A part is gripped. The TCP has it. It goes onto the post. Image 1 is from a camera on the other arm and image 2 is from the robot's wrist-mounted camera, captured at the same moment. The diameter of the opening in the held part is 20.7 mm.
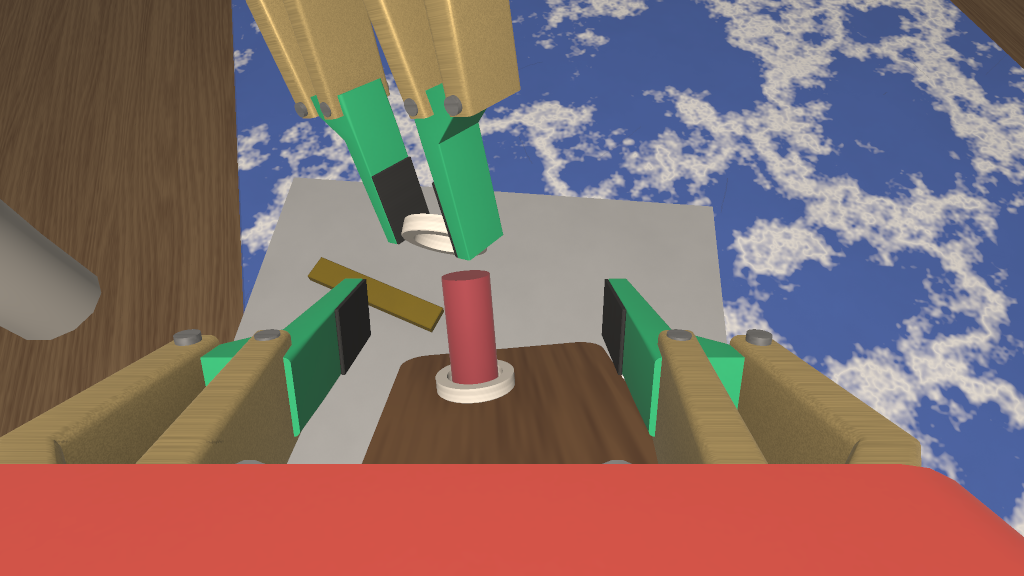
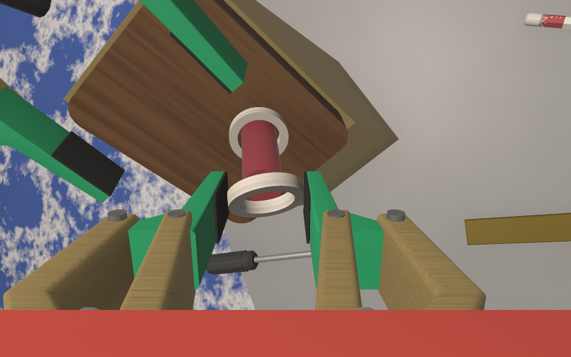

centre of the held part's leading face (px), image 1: (444, 243)
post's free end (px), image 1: (465, 275)
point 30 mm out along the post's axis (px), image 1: (457, 189)
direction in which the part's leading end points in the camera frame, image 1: [-0.16, 0.97, -0.18]
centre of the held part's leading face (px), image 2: (265, 189)
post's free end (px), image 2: (263, 186)
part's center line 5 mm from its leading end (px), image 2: (267, 201)
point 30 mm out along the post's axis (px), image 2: (267, 238)
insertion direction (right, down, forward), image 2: [-0.10, -0.61, 0.79]
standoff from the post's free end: 0.012 m
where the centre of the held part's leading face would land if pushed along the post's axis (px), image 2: (263, 170)
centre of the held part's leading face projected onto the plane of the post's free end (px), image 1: (447, 279)

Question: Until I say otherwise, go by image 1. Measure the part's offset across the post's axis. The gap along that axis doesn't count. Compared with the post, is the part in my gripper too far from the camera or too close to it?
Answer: It's too close to the camera.

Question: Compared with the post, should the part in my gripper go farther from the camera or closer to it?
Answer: It should go farther from the camera.

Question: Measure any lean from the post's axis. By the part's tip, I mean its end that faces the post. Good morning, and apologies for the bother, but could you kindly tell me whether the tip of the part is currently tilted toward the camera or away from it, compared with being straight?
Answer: Toward

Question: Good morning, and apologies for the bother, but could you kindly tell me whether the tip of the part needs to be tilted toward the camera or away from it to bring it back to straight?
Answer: Away

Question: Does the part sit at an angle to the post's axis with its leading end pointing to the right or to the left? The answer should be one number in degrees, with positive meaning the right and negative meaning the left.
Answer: -16

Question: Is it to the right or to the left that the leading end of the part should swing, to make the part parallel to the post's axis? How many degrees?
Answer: 16 deg right
